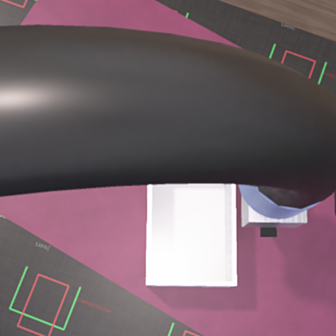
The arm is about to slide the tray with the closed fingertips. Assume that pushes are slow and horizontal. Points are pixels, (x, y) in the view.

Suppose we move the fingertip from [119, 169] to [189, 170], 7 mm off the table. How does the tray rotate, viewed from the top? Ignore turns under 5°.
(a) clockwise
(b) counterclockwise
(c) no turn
a
